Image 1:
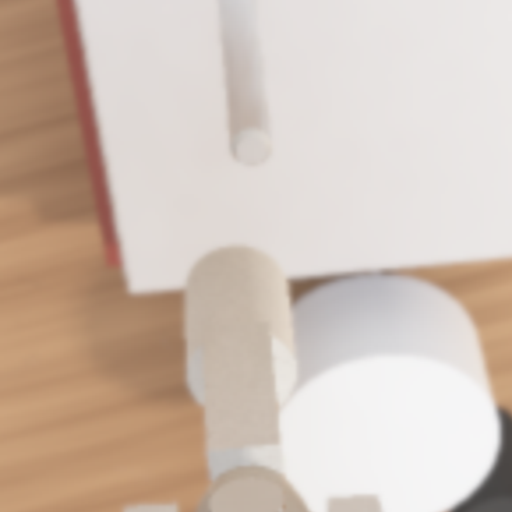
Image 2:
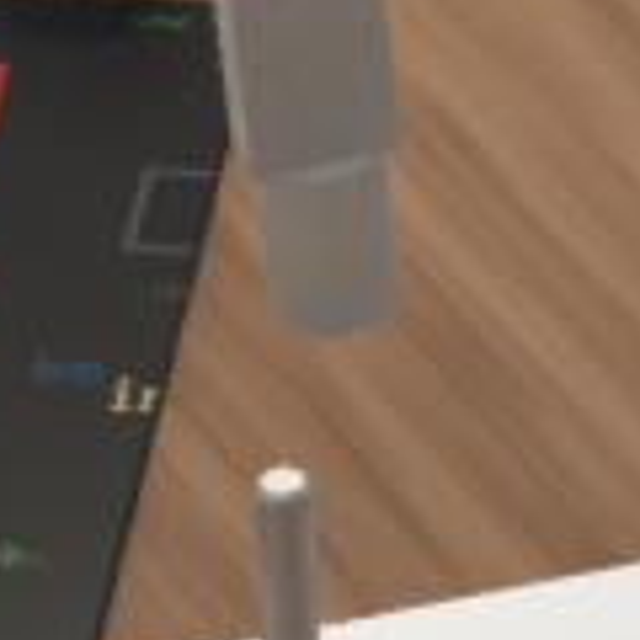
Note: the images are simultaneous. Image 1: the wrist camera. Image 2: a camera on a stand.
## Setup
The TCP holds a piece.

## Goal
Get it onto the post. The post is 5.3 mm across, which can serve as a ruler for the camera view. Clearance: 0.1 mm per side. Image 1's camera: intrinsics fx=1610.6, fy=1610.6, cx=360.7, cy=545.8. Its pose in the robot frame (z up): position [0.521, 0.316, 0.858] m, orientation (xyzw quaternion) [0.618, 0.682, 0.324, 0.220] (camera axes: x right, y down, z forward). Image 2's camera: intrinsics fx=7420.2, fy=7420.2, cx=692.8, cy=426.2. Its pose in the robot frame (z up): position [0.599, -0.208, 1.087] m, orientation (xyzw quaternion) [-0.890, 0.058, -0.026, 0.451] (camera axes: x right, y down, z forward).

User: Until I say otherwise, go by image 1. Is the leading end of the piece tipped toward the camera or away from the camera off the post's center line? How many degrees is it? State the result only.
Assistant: 4 degrees away
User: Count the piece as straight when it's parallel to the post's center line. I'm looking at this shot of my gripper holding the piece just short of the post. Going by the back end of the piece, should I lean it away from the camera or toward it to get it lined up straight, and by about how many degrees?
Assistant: Away from the camera, 4°
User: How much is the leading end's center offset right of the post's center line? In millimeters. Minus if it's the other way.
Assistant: -3
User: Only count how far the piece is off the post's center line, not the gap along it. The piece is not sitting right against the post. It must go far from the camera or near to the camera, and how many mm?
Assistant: Near to the camera, by 5 mm.
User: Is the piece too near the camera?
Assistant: No
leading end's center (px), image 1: (236, 288)
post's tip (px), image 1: (251, 150)
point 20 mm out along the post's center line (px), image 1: (261, 244)
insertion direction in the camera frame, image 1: [-0.10, -0.71, 0.69]
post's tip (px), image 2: (282, 480)
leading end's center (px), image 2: (335, 299)
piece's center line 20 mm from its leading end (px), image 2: (313, 116)
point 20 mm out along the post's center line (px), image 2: (274, 301)
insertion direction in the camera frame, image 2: [0.01, 0.81, 0.59]
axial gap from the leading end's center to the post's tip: 21 mm
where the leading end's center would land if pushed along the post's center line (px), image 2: (343, 491)
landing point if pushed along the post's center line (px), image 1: (228, 186)
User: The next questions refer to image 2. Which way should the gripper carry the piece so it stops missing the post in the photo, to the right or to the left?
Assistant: It should carry it to the left.
